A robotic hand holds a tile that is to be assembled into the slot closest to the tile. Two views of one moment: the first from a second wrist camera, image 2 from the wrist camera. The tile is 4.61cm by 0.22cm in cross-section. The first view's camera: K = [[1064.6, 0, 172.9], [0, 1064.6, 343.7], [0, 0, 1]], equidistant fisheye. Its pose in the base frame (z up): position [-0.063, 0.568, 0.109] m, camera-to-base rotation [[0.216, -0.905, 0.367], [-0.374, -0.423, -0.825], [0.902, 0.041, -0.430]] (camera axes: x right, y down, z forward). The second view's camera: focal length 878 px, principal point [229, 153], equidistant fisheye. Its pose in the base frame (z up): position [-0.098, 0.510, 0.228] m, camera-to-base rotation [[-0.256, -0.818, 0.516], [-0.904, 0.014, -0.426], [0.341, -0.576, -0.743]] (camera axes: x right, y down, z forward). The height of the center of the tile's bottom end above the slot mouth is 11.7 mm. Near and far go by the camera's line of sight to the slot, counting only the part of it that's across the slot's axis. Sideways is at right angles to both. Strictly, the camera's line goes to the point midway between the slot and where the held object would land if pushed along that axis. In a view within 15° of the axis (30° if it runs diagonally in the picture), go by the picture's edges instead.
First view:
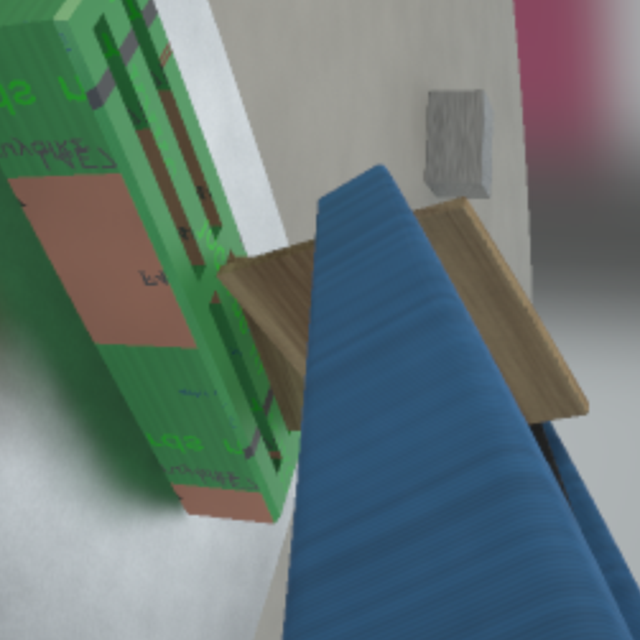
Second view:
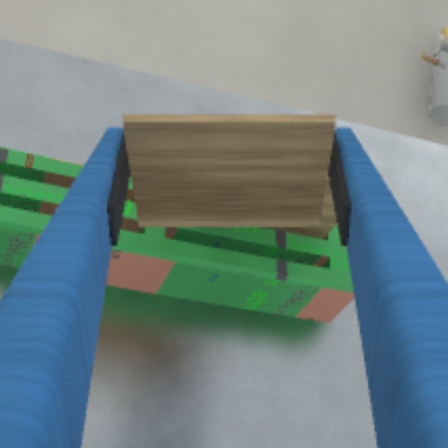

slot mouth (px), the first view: [249, 390]
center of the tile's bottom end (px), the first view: [296, 364]
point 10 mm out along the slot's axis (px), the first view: [302, 393]
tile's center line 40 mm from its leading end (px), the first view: [518, 317]
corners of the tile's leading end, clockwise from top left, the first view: [219, 266], [365, 439], [363, 449], [214, 276]
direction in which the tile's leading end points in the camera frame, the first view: [-0.74, 0.18, 0.65]
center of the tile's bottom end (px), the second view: [229, 224]
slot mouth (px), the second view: [250, 248]
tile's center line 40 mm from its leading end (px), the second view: [229, 125]
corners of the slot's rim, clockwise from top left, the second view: [165, 225], [329, 256], [330, 268], [164, 238]
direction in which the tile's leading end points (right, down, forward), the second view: [0.00, 0.61, 0.80]
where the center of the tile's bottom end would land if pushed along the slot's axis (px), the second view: [214, 247]
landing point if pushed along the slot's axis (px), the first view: [231, 360]
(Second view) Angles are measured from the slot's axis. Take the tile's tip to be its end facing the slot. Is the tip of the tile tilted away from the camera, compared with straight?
Yes
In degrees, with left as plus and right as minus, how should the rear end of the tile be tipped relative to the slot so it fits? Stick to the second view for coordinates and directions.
-17°
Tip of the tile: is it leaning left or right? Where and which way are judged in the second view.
Right.
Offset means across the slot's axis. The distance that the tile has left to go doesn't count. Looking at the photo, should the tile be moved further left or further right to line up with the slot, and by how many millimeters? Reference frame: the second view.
Further right, 8.1 mm
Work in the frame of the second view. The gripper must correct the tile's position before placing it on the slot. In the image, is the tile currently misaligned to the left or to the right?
To the left
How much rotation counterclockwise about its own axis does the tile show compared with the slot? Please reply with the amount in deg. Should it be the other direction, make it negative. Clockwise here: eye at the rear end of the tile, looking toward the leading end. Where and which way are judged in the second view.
0
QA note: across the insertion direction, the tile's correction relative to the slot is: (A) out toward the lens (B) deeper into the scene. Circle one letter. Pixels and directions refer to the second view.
B
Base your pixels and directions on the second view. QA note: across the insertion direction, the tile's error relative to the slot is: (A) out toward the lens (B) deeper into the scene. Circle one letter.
A
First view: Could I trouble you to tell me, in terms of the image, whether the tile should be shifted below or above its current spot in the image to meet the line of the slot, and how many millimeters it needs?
Below, 4.9 mm
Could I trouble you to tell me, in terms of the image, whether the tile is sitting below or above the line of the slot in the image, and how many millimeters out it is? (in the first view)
Above, 4.9 mm
